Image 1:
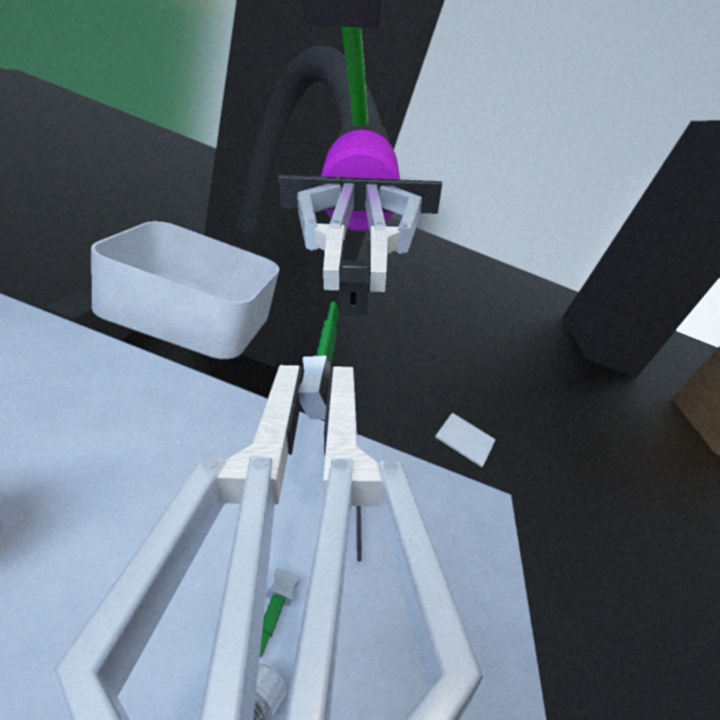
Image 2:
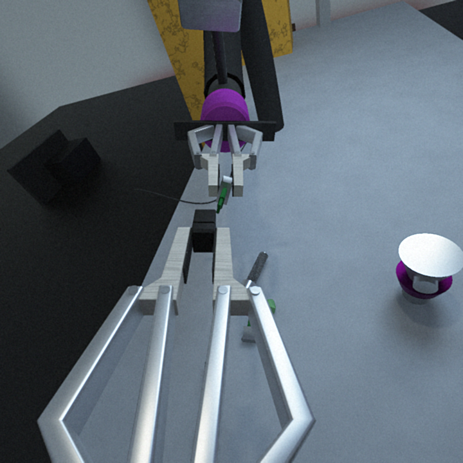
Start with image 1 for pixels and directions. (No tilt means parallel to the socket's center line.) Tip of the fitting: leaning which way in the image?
Right

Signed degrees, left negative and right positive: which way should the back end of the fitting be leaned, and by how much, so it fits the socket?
+4°

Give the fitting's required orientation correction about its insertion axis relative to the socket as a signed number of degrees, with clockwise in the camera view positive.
14°

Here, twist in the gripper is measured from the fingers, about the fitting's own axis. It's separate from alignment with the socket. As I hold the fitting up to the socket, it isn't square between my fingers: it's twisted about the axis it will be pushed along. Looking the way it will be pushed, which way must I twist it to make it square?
Clockwise

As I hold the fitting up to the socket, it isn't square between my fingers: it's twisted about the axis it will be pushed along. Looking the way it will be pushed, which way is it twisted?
Counterclockwise

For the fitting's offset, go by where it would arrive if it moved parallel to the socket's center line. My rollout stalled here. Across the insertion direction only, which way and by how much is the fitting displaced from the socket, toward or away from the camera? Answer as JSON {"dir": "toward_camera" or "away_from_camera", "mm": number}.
{"dir": "toward_camera", "mm": 1.9}

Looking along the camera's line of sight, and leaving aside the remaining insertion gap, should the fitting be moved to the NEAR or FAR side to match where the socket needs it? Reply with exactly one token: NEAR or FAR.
FAR

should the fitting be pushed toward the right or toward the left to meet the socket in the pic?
toward the right

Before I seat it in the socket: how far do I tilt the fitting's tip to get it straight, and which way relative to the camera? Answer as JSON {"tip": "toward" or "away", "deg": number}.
{"tip": "away", "deg": 11}
